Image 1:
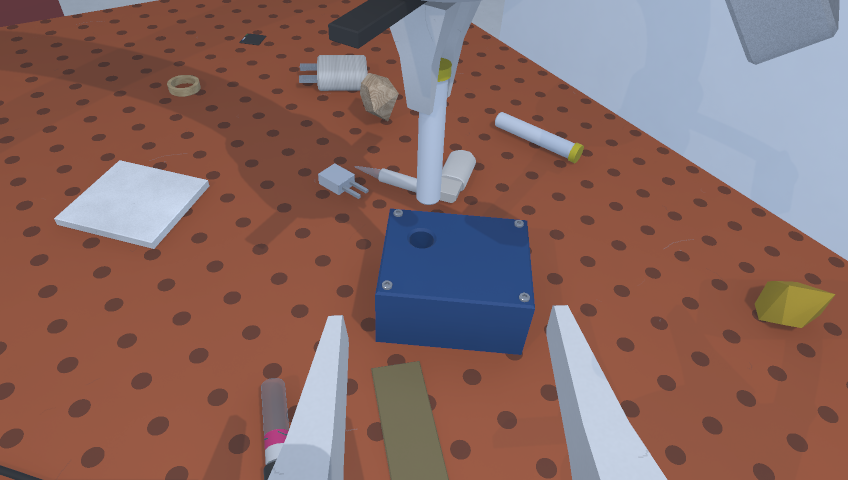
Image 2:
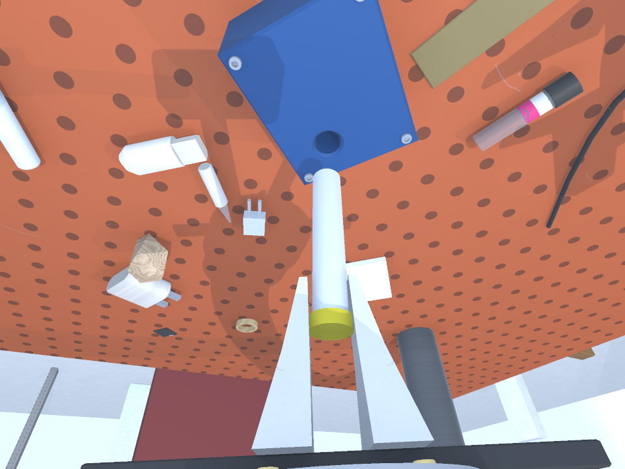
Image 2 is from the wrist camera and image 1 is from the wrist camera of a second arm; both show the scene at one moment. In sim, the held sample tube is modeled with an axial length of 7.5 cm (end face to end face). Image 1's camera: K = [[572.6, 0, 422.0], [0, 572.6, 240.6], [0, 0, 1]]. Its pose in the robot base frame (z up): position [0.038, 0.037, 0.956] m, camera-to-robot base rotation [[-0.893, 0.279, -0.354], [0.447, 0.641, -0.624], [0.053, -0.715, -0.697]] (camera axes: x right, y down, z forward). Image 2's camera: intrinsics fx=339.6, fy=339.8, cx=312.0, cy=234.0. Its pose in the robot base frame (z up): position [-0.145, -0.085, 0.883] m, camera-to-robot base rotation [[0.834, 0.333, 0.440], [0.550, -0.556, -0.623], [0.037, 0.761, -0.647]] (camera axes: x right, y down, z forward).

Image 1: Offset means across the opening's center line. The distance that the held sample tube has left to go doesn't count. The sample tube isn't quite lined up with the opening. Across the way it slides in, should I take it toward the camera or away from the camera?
toward
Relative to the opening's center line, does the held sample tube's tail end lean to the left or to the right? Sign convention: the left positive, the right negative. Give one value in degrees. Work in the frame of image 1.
1
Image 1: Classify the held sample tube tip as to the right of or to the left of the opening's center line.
Right
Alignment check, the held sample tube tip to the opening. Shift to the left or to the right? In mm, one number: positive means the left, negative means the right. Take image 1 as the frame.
1.9
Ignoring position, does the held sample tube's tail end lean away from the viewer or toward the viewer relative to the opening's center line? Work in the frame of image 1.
Away
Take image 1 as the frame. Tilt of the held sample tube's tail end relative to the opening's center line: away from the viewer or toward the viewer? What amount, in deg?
3° away
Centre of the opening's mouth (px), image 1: (421, 238)
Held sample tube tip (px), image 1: (428, 198)
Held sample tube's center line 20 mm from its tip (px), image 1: (429, 166)
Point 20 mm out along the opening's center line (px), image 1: (423, 211)
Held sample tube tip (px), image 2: (326, 177)
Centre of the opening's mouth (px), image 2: (327, 144)
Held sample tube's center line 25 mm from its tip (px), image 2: (327, 218)
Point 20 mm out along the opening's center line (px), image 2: (330, 168)
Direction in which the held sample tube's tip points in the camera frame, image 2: [0.00, -0.79, 0.61]
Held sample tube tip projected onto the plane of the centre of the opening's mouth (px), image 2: (323, 142)
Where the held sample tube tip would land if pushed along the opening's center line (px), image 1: (425, 235)
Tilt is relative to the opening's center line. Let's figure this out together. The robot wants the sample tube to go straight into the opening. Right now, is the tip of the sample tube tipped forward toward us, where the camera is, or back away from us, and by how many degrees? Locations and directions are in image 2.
Forward toward us, 2 degrees.
